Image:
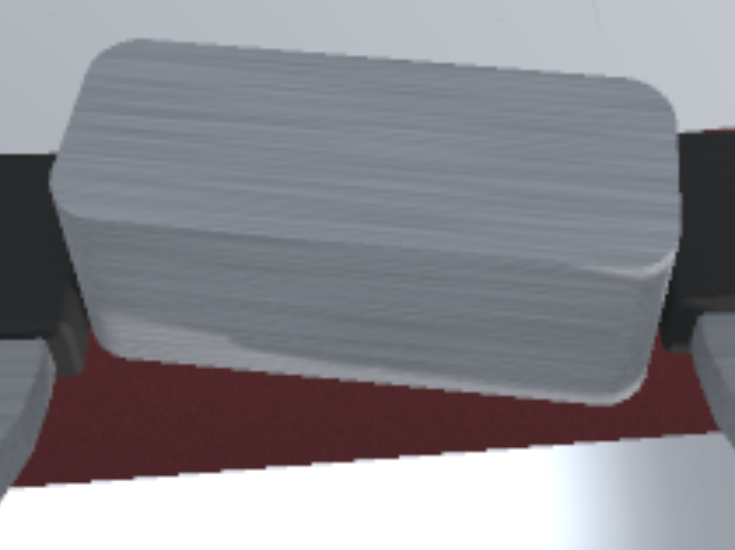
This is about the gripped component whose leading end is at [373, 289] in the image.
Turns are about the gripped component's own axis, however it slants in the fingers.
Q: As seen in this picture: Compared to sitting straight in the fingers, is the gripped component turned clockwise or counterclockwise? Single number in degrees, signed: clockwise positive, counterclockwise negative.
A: 8
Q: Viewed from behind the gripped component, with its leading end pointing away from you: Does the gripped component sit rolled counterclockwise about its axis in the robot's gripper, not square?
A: No
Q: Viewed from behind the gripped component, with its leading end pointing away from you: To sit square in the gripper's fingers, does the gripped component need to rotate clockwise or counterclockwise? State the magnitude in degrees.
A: Counterclockwise, 8°
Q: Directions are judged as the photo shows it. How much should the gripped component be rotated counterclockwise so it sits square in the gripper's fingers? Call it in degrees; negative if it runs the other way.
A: 8
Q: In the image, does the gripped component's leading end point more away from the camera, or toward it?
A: Away
